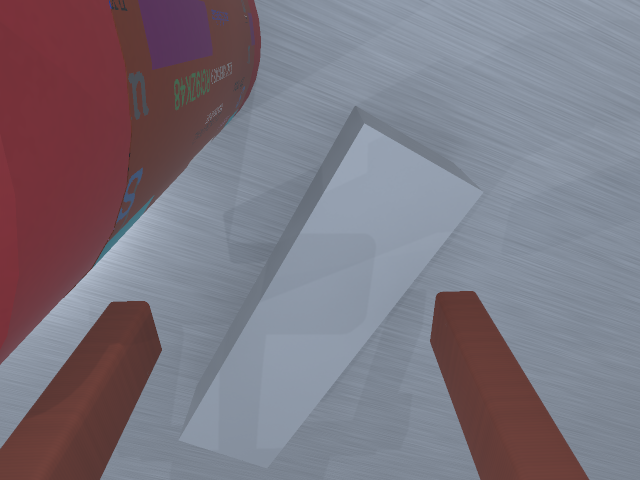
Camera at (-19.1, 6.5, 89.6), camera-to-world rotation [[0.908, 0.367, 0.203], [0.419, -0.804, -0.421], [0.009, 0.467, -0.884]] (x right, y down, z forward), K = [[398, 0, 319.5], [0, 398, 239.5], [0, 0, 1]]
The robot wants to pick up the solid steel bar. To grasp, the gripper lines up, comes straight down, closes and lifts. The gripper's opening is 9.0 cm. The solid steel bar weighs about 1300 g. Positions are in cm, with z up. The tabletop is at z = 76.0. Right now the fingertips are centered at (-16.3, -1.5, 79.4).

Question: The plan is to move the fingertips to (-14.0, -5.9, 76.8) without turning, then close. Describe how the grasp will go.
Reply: A finger hits the solid steel bar on the way in.

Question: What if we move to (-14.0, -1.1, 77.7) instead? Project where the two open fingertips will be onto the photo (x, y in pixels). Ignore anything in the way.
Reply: (237, 308) and (479, 301)

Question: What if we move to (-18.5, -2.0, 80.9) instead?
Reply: (58, 347) and (370, 338)

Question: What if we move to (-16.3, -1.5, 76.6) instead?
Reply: (182, 279) and (413, 272)

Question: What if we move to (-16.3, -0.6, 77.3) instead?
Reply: (184, 269) and (431, 262)

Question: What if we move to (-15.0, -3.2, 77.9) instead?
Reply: (194, 341) and (427, 334)
